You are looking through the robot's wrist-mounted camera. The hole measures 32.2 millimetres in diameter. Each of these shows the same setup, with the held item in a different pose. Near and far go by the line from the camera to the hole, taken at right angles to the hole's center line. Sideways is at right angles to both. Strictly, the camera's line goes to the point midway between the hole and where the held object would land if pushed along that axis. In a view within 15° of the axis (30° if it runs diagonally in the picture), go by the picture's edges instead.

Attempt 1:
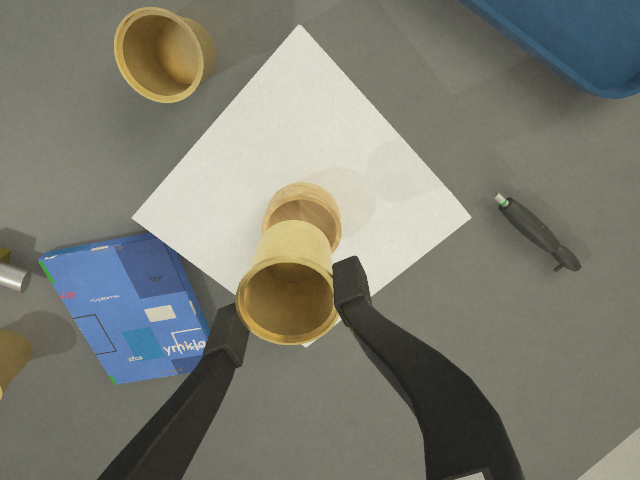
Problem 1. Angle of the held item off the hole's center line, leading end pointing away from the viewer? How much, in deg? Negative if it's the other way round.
0
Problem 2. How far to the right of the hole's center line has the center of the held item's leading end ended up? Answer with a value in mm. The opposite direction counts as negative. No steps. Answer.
-2.2
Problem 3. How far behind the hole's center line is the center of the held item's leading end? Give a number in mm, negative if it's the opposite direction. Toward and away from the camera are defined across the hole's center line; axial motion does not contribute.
-3.2
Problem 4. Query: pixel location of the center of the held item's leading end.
[294, 253]
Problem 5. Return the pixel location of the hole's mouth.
[301, 232]

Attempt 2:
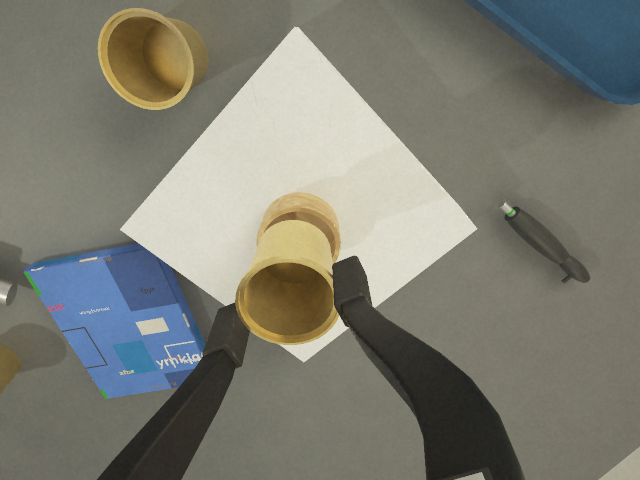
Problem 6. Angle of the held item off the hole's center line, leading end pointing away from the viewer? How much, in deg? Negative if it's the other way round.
0
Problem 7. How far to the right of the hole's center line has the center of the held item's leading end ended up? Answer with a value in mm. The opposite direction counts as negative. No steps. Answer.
-1.5
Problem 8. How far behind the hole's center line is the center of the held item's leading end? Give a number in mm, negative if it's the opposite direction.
-4.2
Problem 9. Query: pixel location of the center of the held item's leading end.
[294, 253]
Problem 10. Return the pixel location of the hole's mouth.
[298, 245]

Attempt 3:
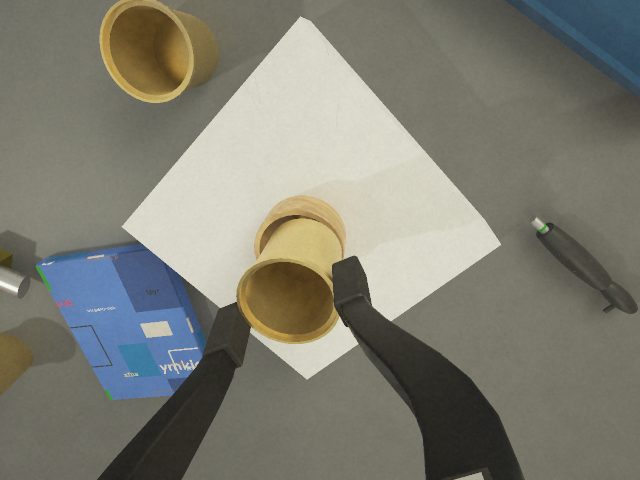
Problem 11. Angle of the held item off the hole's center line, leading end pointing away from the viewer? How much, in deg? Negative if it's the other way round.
-3
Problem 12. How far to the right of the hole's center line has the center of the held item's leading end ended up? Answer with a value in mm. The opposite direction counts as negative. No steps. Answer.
+2.5
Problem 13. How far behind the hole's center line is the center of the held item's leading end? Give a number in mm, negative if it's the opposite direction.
-2.0
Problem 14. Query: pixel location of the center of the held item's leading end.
[305, 251]
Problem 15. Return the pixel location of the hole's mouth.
[298, 252]

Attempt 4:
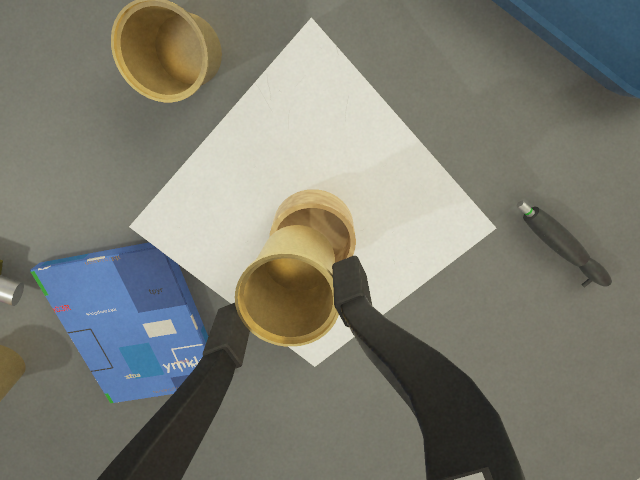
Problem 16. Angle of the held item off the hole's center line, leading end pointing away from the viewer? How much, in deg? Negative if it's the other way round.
+4
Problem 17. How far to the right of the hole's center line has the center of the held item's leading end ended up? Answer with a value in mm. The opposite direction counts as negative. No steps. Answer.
-5.1
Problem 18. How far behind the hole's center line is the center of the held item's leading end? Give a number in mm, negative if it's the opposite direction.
+2.7
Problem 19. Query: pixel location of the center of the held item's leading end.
[298, 259]
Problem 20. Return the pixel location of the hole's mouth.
[312, 243]

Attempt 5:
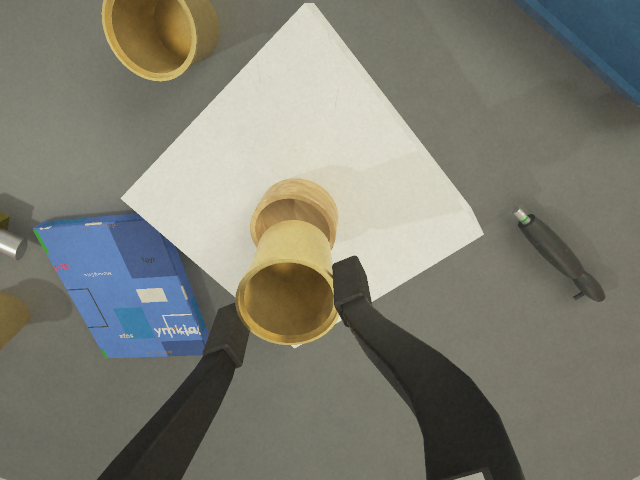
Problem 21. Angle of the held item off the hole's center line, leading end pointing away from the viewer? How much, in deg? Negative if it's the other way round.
+5
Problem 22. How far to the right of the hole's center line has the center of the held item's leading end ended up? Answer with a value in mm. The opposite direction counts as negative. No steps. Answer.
+3.3
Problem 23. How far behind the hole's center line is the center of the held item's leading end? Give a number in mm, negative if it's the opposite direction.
+0.9
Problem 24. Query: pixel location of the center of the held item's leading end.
[294, 253]
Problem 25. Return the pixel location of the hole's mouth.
[292, 233]

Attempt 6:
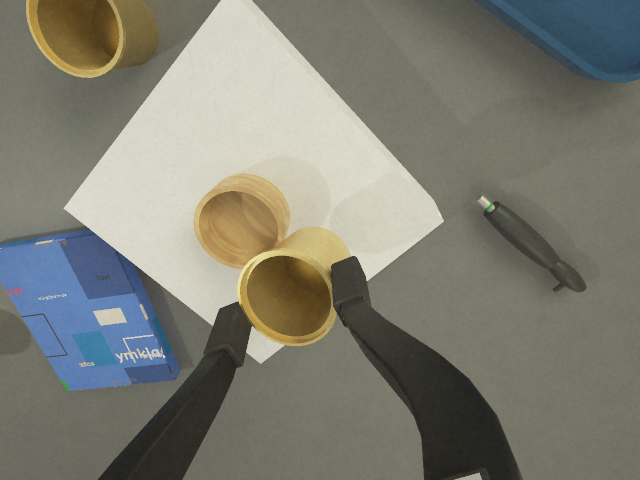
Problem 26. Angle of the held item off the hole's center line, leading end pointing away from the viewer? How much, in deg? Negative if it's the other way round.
0
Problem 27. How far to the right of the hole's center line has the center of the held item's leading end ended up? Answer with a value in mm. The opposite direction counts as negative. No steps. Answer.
+33.4
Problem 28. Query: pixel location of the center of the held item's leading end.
[316, 261]
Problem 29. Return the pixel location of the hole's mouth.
[238, 229]

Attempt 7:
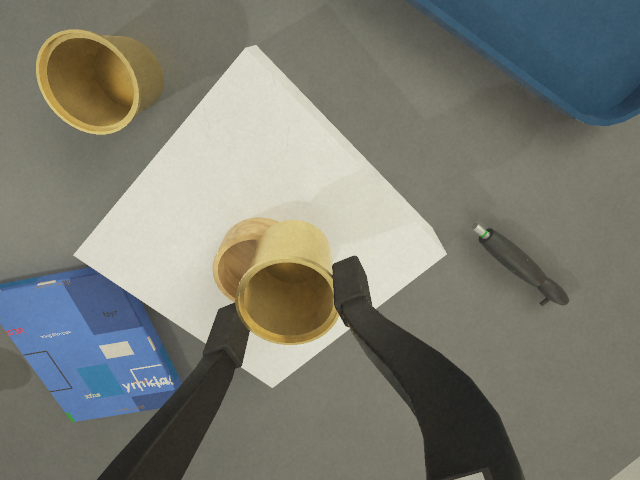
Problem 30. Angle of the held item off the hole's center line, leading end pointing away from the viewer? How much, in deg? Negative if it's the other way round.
0
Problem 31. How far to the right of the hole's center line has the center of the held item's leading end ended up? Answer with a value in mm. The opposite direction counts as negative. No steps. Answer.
+13.3
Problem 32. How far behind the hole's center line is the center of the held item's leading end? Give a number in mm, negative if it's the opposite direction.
-14.2
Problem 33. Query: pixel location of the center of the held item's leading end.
[294, 253]
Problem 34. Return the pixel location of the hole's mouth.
[256, 273]

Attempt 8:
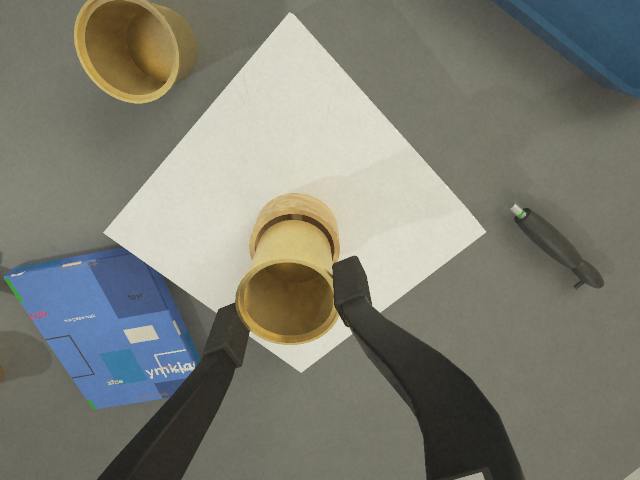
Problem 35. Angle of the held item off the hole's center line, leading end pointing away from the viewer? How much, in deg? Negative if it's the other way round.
0
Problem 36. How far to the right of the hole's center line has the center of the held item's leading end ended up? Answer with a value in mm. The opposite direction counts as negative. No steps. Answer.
0.0
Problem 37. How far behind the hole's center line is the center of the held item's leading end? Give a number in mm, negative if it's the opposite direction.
0.0
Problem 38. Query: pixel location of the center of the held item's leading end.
[294, 253]
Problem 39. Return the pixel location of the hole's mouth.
[294, 250]
